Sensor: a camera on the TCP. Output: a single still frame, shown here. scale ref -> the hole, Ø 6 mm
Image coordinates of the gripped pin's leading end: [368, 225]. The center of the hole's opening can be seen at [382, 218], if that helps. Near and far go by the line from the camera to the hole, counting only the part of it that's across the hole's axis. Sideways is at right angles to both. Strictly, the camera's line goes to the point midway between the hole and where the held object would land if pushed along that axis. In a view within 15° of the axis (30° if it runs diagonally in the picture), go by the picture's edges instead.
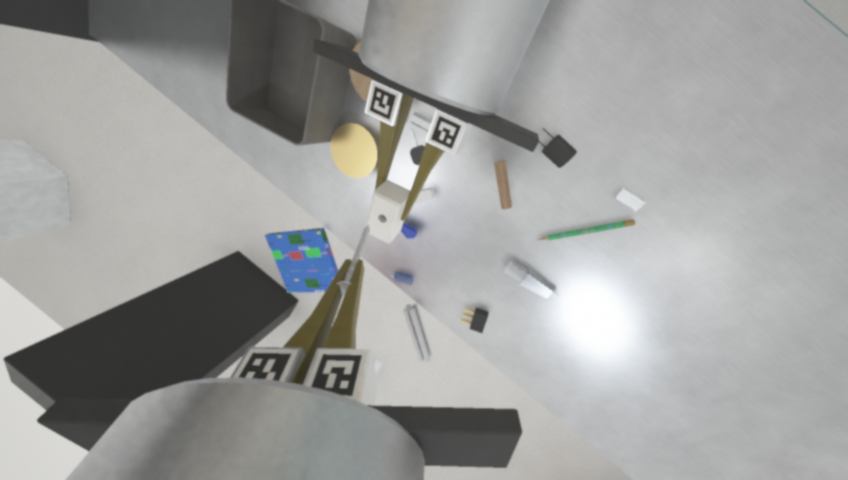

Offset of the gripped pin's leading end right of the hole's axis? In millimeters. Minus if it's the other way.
-3.1
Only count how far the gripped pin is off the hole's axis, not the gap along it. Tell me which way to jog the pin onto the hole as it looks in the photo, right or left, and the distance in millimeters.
Right, 3.1 millimeters
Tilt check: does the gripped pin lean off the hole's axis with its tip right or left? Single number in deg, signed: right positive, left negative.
-14
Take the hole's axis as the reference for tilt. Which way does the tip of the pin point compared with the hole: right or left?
Left
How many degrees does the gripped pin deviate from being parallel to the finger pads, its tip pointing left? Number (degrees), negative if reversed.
0
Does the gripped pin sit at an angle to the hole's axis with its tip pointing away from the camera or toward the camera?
away
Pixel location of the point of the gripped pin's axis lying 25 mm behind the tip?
[359, 250]
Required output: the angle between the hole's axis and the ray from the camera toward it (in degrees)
43 degrees
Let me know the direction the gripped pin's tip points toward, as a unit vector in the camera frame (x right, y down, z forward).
[0.02, -0.57, 0.82]
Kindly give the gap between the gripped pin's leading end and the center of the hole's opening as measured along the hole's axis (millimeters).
10.0 mm
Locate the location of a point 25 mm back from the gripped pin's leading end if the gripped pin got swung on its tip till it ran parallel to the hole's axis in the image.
[343, 249]
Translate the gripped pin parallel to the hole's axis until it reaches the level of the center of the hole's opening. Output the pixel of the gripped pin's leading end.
[377, 216]
